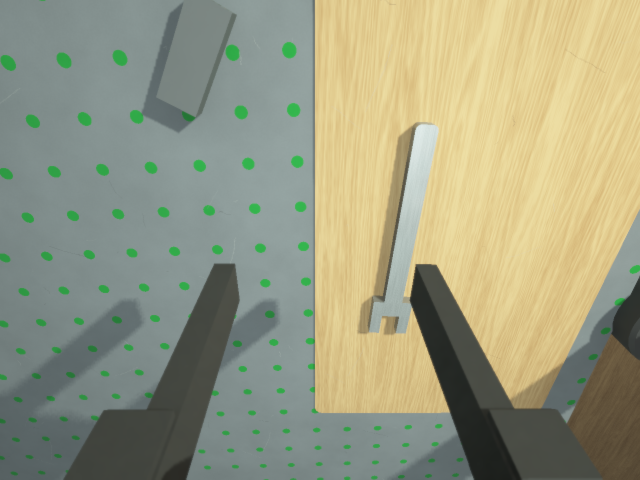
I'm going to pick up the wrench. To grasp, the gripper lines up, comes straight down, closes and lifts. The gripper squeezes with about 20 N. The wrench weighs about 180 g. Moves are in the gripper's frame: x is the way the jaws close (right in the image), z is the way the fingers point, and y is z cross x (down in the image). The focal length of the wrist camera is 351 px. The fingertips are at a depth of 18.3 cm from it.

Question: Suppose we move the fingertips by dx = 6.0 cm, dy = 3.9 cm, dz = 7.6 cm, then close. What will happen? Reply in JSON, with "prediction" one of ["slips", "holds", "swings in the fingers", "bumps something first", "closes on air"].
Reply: {"prediction": "holds"}

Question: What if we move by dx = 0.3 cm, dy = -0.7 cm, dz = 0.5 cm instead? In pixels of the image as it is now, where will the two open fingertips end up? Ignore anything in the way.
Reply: (243, 264) and (416, 265)

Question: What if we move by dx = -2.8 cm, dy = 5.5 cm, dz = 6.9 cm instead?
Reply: (226, 285) and (345, 285)

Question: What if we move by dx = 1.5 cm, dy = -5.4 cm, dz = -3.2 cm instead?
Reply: (245, 213) and (492, 214)

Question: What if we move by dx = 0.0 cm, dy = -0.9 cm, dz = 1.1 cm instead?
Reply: (240, 255) and (409, 256)

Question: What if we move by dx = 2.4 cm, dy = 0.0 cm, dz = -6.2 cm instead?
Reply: (271, 382) and (517, 382)

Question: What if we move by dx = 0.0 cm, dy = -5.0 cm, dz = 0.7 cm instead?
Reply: (229, 186) and (423, 187)

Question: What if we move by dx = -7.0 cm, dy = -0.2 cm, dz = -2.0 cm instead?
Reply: (77, 302) and (273, 303)

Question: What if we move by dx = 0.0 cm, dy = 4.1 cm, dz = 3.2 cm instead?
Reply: (254, 303) and (392, 303)
